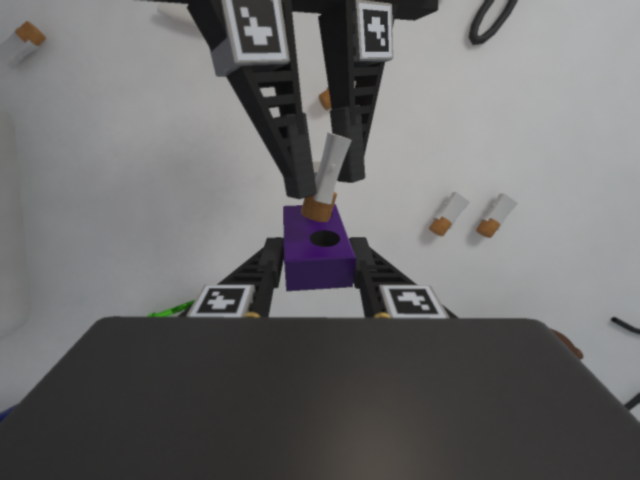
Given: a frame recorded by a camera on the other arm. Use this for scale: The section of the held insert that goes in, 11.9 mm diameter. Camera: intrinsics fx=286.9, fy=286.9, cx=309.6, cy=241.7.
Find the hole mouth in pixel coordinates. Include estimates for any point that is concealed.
(324,238)
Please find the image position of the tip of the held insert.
(314,216)
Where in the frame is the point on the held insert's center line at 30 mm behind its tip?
(337,139)
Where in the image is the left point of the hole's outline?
(309,238)
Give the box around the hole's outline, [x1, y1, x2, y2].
[309, 230, 340, 247]
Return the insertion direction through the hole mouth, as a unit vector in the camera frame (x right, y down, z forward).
[0.00, 0.83, 0.56]
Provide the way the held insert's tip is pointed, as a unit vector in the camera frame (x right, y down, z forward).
[-0.27, 0.89, 0.37]
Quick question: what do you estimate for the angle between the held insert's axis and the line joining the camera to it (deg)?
73 degrees
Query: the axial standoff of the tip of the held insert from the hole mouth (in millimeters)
10.6 mm
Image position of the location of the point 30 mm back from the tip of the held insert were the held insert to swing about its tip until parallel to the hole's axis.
(315,139)
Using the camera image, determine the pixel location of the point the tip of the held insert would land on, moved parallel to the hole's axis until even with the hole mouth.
(314,238)
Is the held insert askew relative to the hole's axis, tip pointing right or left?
Left
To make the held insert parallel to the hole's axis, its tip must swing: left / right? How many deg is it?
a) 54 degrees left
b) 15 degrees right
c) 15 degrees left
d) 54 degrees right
b
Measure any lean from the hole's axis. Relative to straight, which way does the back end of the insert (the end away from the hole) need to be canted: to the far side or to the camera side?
Camera side
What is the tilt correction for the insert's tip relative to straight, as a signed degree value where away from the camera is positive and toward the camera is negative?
+12°
